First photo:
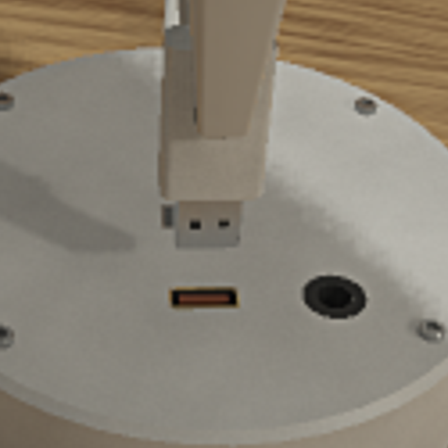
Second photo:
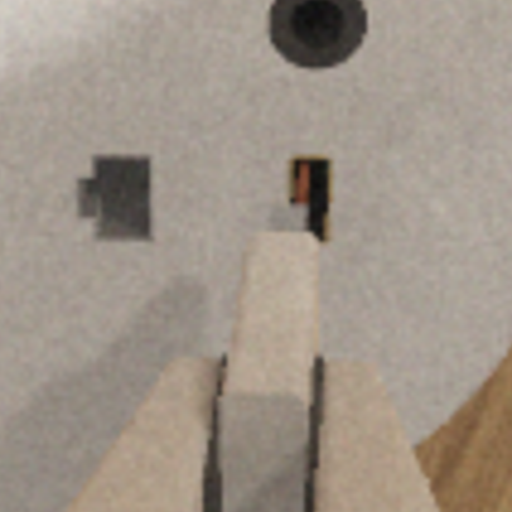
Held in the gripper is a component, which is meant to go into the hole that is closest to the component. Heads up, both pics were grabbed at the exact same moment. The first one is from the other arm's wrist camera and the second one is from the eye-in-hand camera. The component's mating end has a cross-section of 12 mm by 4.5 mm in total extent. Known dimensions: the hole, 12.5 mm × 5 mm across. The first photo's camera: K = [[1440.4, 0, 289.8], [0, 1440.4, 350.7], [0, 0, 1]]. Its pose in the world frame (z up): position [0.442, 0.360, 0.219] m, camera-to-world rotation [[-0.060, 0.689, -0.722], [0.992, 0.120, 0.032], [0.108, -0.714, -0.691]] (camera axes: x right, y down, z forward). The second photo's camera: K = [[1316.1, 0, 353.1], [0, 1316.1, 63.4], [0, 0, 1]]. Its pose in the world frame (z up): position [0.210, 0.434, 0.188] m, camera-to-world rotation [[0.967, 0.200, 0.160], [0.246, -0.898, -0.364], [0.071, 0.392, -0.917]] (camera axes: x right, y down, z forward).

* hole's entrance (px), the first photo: [204, 298]
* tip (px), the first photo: [205, 242]
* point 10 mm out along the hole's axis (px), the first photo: [207, 258]
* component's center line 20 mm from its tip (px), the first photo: [212, 151]
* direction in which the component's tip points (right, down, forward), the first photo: [-0.10, 0.77, 0.63]
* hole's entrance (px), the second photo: [309, 200]
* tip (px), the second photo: [288, 246]
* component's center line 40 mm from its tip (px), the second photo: [266, 456]
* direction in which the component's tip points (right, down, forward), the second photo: [0.01, -0.39, 0.92]
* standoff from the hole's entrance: 11.4 mm
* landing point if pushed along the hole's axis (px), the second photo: [286, 201]
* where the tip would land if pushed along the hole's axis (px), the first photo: [201, 287]

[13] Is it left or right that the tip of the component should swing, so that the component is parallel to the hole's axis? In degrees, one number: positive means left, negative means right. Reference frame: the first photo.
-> 1

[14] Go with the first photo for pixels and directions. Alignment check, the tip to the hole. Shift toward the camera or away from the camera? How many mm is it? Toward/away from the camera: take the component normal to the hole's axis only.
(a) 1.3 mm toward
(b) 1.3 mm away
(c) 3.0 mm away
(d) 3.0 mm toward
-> d

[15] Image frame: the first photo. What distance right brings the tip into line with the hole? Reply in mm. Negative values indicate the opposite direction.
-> 0.7

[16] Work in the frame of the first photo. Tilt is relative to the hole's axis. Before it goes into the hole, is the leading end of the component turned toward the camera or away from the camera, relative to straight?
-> toward

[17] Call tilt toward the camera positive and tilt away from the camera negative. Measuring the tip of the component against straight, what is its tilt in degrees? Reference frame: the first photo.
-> +5°

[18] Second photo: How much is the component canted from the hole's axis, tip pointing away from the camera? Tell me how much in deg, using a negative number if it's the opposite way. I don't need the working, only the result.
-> 1

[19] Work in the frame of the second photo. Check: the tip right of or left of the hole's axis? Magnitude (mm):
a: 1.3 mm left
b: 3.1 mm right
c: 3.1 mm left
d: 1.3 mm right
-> c

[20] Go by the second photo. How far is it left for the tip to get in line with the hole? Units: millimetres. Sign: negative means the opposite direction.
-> -3.1
